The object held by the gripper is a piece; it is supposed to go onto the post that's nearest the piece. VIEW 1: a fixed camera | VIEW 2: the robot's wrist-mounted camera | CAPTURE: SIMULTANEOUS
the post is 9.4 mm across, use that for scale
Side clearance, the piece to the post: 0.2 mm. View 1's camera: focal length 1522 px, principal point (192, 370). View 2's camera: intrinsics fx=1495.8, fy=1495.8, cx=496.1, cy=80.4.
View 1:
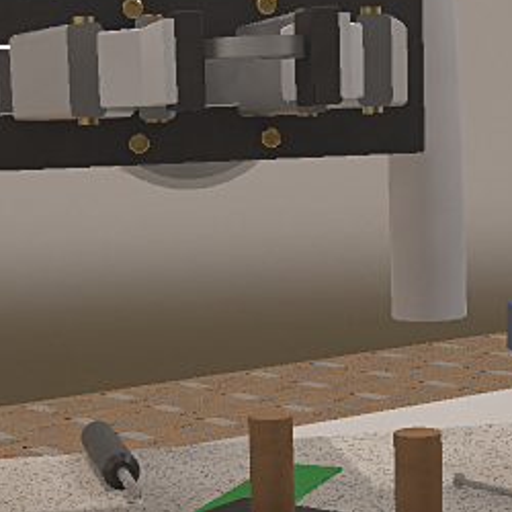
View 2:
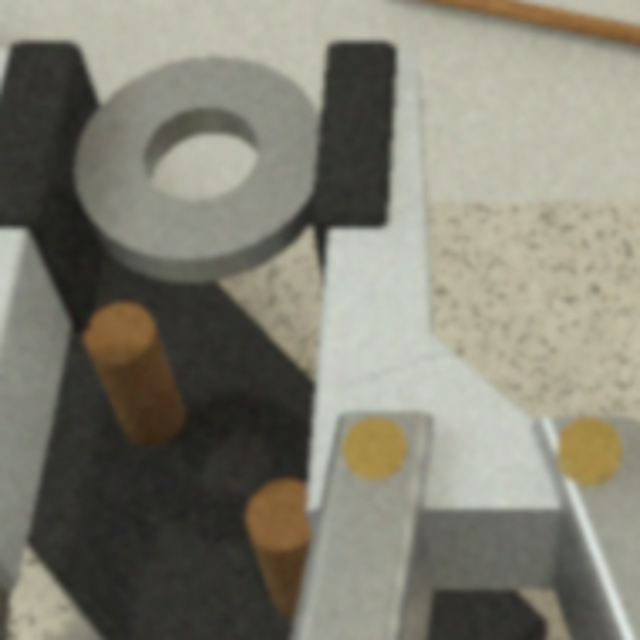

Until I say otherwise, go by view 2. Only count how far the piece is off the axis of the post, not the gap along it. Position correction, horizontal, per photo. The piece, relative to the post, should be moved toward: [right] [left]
Left
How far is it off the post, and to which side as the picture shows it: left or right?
1.7 mm to the right
